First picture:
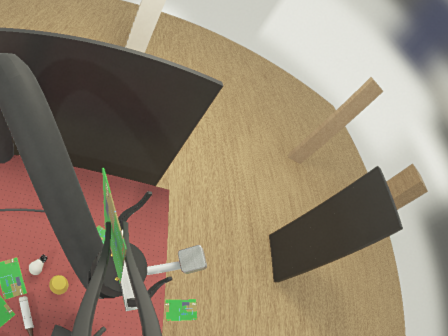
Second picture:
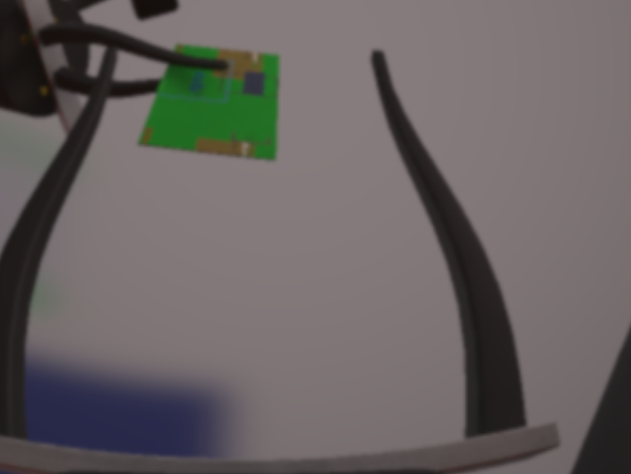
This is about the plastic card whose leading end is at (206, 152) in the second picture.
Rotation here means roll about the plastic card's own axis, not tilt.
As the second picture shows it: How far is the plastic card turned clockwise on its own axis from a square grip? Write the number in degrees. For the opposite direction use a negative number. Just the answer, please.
15
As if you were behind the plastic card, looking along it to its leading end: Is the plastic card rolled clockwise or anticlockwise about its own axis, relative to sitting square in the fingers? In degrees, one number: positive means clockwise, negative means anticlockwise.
-15
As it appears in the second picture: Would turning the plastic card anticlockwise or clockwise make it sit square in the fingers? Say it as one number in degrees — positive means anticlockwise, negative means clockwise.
15
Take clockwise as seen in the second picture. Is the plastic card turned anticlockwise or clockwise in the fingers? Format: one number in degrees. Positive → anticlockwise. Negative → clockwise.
-15
